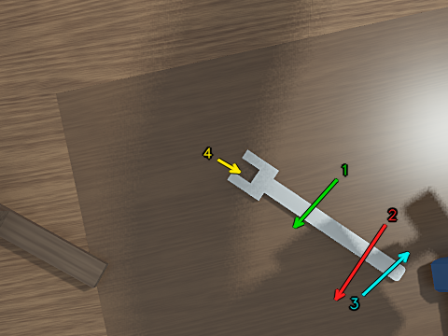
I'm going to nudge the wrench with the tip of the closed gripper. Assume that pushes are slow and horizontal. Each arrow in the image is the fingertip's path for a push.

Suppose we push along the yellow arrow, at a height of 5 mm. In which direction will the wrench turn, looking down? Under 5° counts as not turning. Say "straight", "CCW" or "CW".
straight
